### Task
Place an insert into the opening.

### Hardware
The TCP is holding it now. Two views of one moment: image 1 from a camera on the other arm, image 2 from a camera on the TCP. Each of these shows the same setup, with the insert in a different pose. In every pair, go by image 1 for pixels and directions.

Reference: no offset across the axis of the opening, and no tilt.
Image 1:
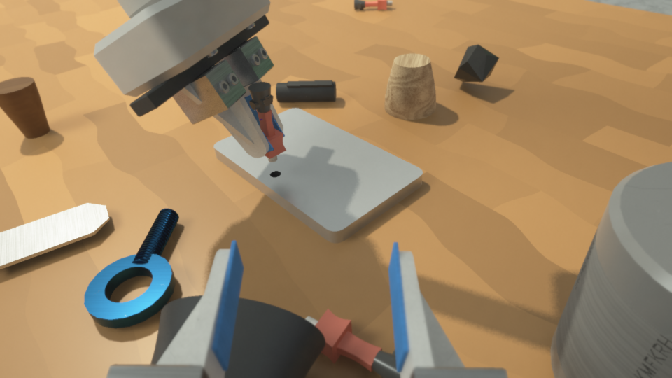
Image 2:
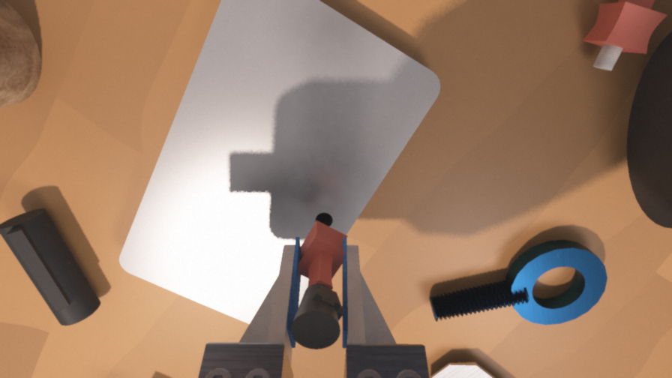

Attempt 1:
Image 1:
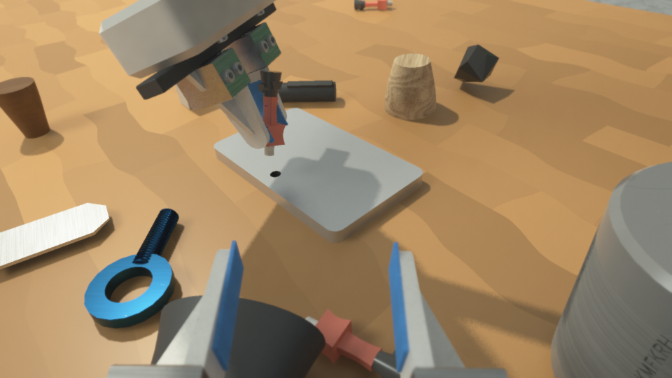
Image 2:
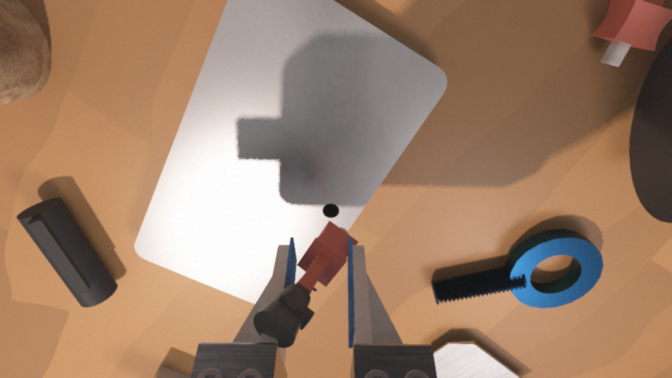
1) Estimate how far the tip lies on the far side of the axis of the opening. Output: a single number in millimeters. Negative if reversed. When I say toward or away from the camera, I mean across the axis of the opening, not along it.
-3.5

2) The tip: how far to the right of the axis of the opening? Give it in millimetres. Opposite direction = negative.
-1.4

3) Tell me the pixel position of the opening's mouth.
(275, 174)

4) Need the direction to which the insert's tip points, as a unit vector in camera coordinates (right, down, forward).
[-0.07, 0.95, 0.30]

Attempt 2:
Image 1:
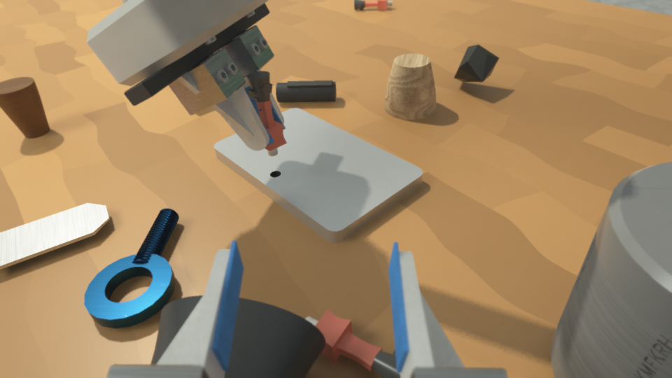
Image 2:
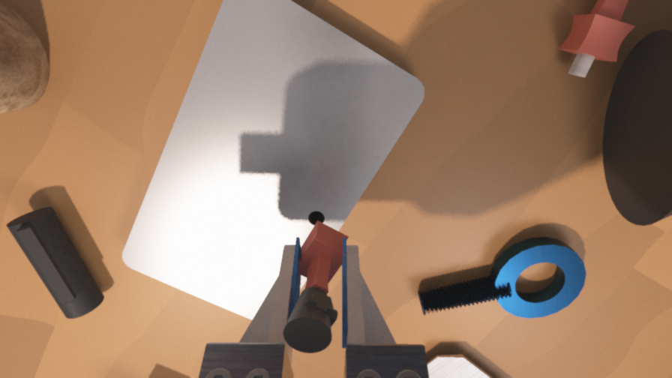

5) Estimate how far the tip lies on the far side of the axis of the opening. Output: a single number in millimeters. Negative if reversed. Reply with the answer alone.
-4.7

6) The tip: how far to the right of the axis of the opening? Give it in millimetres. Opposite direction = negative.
+0.7

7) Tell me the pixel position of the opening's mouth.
(275, 174)

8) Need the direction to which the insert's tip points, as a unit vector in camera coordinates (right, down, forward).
[0.09, 0.83, 0.55]

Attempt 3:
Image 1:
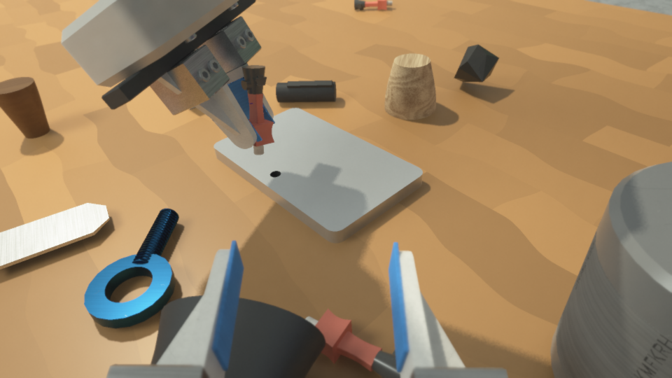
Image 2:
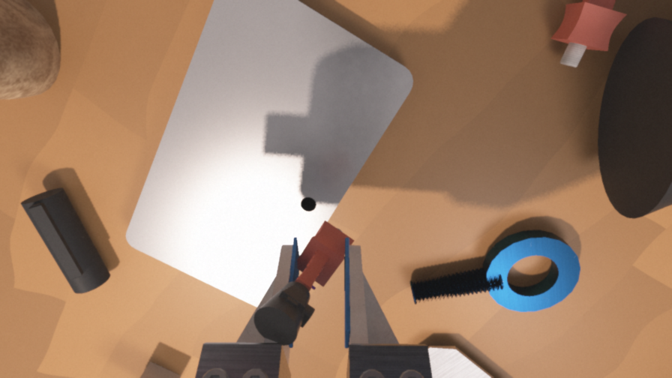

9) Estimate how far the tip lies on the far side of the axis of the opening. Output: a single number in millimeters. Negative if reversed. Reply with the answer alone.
-9.9

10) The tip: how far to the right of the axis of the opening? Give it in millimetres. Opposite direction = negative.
-6.2

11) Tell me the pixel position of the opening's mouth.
(275, 174)

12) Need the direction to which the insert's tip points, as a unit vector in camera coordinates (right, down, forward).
[-0.01, 0.92, 0.39]

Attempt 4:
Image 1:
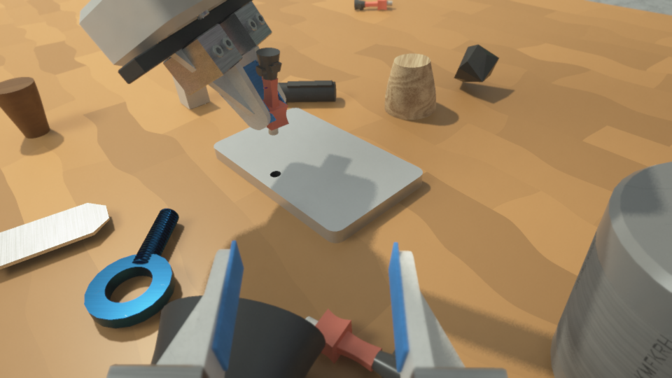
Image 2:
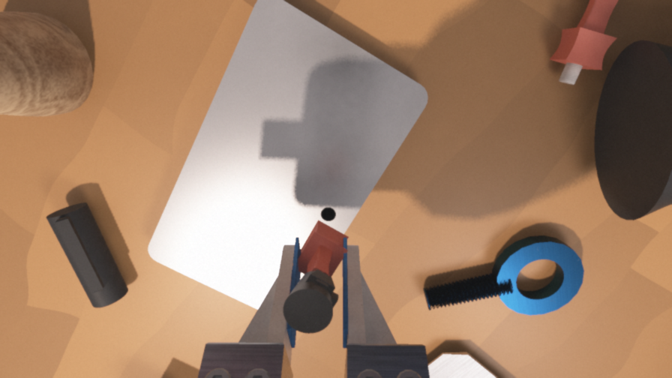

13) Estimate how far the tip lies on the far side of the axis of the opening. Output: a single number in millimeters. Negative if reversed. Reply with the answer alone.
-1.8

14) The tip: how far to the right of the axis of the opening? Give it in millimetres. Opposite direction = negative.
+2.7

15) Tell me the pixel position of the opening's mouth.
(275, 174)

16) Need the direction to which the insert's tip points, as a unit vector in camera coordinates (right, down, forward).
[-0.03, 0.79, 0.61]
